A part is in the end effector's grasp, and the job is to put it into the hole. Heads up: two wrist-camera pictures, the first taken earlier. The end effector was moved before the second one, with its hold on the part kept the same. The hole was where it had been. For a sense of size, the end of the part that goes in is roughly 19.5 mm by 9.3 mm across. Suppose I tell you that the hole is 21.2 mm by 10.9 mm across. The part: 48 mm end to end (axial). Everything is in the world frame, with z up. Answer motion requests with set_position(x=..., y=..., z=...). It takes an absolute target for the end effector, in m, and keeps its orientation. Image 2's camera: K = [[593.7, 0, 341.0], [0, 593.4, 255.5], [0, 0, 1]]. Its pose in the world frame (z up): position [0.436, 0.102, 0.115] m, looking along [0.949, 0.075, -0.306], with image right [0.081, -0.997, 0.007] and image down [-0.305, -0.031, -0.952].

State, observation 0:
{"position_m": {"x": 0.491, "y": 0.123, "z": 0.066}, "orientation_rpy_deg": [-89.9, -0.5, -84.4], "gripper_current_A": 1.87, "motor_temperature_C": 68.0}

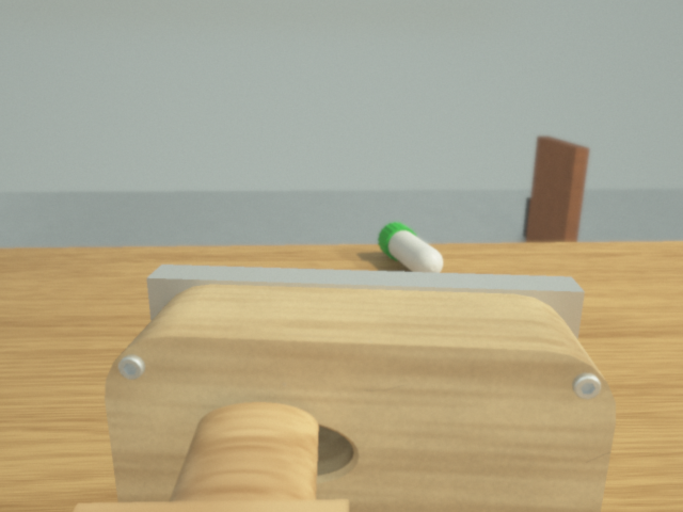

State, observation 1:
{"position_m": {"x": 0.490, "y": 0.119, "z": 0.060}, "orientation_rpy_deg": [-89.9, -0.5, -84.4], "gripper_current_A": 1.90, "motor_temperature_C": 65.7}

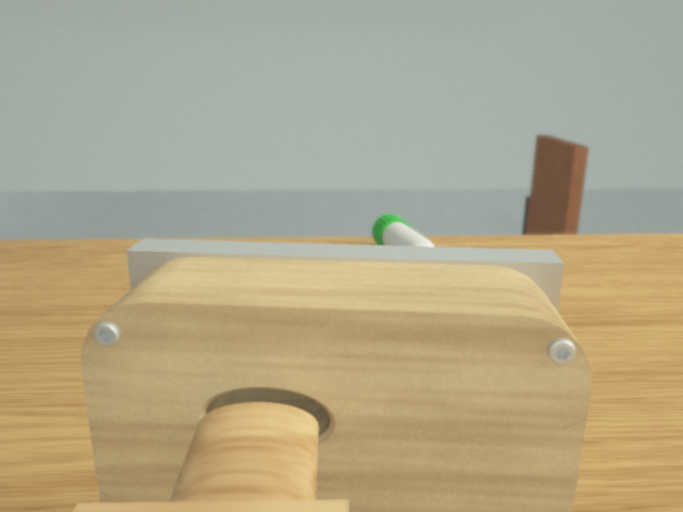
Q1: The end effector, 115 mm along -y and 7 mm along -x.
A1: set_position(x=0.483, y=0.004, z=0.060)
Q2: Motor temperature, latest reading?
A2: 65.7 C
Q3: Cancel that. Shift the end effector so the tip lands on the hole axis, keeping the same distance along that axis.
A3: set_position(x=0.490, y=0.118, z=0.059)
